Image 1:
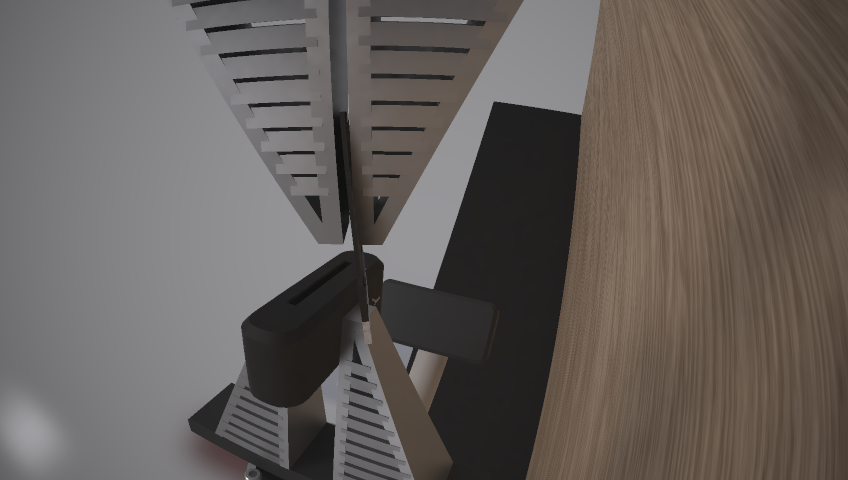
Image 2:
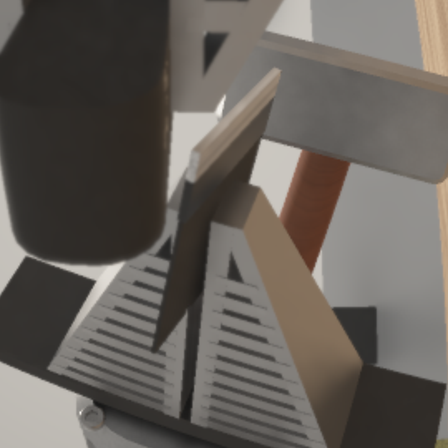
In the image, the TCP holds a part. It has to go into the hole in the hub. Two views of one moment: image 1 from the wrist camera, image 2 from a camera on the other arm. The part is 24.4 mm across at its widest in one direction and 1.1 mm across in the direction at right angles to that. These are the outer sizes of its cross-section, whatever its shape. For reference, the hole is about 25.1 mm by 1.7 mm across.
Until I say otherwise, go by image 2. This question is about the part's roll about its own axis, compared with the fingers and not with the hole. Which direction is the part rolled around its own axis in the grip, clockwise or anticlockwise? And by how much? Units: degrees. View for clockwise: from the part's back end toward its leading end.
7° anticlockwise
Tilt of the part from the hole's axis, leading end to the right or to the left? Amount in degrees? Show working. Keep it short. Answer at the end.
Leading end at (241, 105)
30 mm back along its center line: (198, 278)
If it were straight, that would be at (231, 285)
The difference has a component of 32.9 px to the left
At about 6.91 px/mm, that's 32.9 / 6.91 = 4.8 mm
Its back end leans asin(4.8 / 30) = 9° that way, so its leading end points to the right
=> 9° right
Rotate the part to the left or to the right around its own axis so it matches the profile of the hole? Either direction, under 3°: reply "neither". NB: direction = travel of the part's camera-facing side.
Right
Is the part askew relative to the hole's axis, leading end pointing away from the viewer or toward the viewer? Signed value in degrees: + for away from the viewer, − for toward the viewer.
-2
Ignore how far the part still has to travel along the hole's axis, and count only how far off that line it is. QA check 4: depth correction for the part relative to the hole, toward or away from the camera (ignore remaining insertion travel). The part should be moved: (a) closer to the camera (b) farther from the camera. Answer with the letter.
a
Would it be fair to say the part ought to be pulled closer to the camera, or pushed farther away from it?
pulled
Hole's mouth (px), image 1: (323, 279)
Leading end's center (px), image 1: (366, 309)
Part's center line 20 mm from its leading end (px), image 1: (353, 201)
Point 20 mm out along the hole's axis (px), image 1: (325, 190)
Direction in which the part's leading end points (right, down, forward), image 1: [0.06, 0.95, 0.30]
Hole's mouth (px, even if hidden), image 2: (102, 136)
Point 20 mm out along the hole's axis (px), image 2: (113, 274)
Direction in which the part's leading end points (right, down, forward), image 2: [0.18, -0.84, -0.52]
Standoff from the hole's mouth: 2.3 mm
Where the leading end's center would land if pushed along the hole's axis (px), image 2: (242, 88)
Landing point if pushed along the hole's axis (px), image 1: (365, 319)
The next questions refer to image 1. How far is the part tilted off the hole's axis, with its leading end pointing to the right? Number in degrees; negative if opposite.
9
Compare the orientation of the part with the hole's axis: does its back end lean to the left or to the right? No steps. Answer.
Left
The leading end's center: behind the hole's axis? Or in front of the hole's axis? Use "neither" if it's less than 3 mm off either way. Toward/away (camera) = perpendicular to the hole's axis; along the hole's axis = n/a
In front
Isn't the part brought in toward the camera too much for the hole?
Yes
